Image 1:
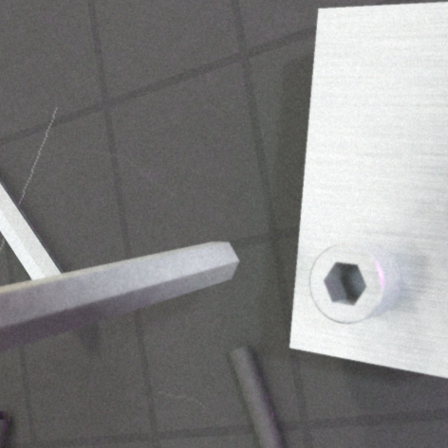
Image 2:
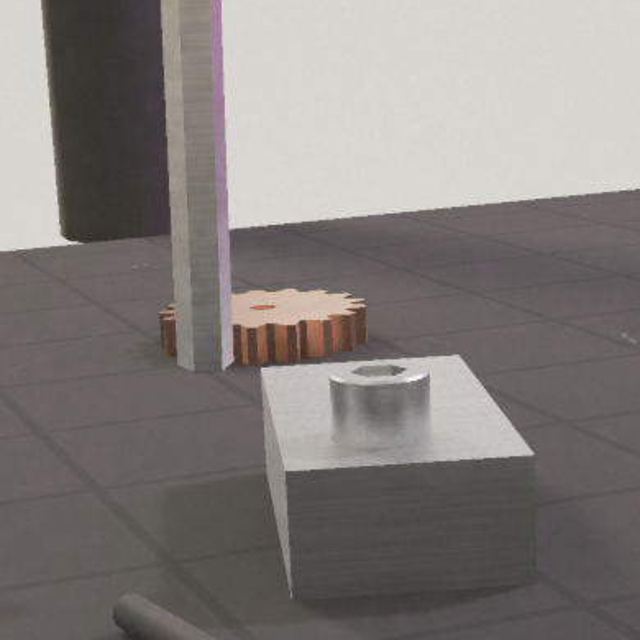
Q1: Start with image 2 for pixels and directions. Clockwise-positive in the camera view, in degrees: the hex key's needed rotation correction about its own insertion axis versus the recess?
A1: 5.5°
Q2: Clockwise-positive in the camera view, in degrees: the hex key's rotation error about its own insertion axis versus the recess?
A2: -5.5°
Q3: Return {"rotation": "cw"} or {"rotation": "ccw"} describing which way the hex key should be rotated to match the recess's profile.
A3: {"rotation": "cw"}
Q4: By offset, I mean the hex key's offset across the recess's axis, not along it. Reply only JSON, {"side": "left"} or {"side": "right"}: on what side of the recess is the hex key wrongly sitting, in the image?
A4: {"side": "left"}
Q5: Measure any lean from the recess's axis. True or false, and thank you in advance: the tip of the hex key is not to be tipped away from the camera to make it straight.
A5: True
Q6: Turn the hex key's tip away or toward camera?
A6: toward
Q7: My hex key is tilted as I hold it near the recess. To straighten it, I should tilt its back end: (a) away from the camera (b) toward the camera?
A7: a
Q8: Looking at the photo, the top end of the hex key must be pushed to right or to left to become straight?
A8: left
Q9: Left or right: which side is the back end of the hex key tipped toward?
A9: Right
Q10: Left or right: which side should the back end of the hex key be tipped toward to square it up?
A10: Left
